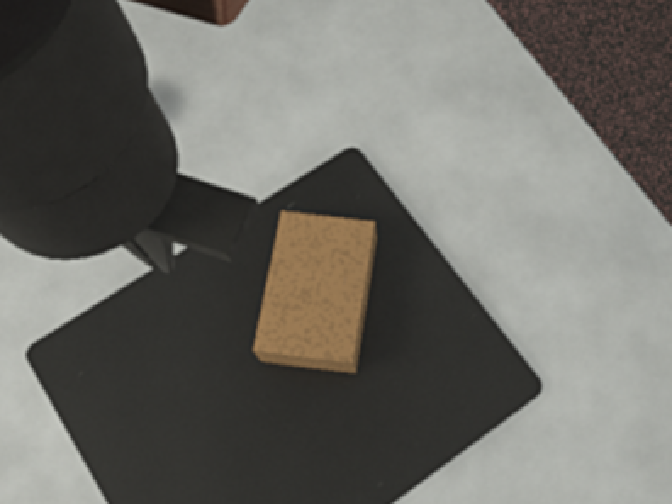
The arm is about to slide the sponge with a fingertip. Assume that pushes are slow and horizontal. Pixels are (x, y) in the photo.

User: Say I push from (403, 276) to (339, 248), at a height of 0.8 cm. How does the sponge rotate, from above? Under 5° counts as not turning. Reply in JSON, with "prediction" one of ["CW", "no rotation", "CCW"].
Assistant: {"prediction": "CCW"}
